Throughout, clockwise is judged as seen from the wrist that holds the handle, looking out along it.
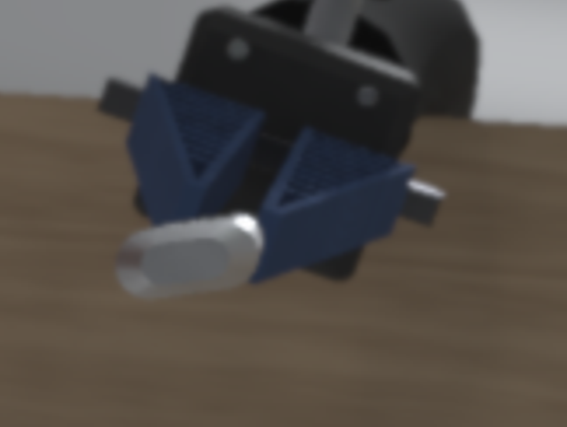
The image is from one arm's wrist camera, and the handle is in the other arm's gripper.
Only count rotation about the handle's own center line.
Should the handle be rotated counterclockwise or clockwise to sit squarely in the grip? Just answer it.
counterclockwise
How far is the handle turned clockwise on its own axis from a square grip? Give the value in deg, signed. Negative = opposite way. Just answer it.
26
